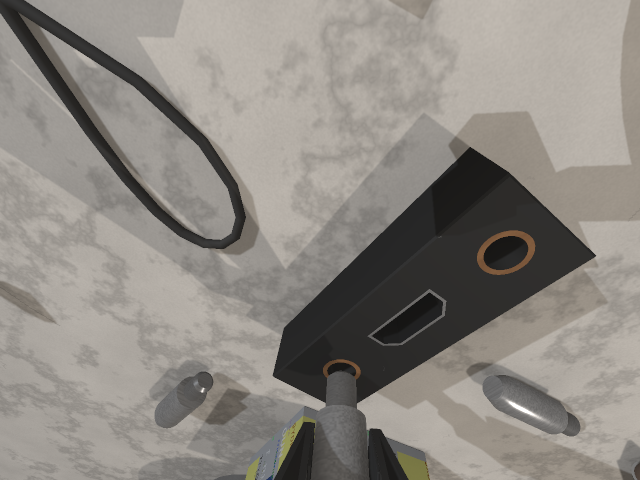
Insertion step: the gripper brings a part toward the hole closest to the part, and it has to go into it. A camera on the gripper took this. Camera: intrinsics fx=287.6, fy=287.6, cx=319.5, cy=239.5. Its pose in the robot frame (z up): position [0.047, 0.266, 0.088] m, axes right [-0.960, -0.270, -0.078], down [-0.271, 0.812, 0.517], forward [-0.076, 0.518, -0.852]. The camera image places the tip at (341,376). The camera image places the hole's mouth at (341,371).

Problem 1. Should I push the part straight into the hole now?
Yes. It's lined up and straight, so push it straight in.

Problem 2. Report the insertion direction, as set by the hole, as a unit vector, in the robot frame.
[0.00, 0.00, -1.00]

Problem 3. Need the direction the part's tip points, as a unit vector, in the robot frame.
[0.00, -0.01, -1.00]

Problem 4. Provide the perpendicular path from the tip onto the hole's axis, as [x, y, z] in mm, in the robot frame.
[0.0, -0.1, 0.0]

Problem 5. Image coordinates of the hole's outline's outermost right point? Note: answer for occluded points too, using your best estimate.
(356,372)

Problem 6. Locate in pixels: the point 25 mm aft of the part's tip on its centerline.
(340,460)

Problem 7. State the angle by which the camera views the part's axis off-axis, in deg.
57 degrees

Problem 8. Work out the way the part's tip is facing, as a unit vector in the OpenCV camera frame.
[0.08, -0.52, 0.85]

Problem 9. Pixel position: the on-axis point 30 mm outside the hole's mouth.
(340,473)

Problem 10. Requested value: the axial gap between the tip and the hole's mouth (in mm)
2 mm

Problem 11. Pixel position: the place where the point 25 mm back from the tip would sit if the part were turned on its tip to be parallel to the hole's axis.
(340,460)
